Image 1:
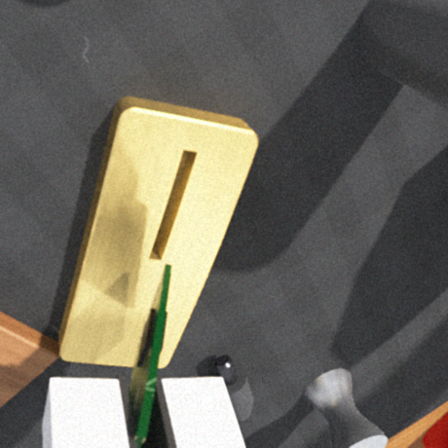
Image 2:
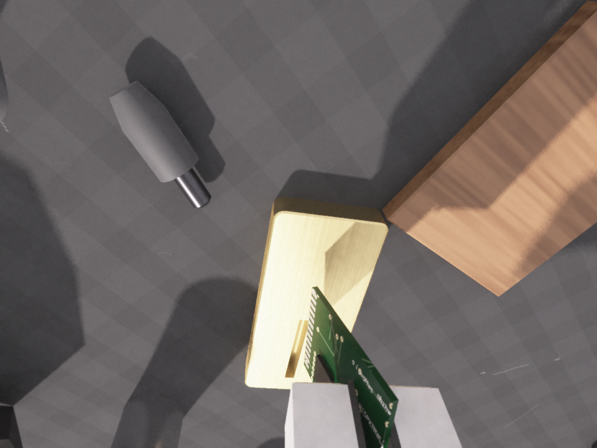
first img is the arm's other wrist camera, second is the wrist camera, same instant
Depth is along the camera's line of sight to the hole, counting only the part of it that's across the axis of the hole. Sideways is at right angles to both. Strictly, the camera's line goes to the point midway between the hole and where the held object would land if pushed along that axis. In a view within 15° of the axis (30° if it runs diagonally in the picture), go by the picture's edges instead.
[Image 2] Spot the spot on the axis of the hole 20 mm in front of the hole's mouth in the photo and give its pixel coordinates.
[300, 405]
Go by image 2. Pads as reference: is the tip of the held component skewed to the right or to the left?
Left
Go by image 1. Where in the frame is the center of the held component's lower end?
[154, 303]
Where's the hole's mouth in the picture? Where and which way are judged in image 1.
[172, 208]
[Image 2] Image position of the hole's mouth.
[296, 350]
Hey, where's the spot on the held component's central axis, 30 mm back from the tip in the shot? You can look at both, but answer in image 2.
[357, 408]
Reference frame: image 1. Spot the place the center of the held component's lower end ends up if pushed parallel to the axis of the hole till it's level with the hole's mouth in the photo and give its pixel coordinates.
[148, 280]
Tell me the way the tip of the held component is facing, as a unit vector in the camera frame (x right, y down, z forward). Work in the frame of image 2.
[-0.33, -0.39, 0.86]
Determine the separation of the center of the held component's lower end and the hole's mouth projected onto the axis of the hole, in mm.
8.5 mm
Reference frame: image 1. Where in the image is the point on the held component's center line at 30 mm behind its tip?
[135, 415]
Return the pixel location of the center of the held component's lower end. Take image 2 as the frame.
[309, 326]
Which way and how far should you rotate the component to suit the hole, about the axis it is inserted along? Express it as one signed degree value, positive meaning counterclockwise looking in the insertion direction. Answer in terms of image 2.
-4°
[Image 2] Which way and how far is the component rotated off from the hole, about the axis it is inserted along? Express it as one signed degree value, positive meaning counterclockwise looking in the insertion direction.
+4°
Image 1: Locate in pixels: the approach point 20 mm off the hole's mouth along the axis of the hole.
[193, 261]
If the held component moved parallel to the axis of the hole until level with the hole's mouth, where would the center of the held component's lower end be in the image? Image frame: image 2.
[307, 305]
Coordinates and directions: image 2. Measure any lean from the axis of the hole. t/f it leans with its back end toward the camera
true
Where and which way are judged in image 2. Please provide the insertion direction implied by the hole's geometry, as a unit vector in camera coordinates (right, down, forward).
[-0.07, -0.54, 0.84]
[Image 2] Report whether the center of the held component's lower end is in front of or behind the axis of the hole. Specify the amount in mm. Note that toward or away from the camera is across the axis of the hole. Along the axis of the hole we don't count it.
In front, 20.3 mm
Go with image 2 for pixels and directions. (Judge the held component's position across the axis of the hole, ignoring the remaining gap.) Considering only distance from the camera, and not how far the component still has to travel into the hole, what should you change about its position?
Move it farther from the camera
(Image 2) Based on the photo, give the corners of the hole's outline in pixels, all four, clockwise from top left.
[299, 319], [309, 320], [293, 378], [284, 377]
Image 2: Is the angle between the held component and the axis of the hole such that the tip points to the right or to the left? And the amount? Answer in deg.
Left, 16 deg
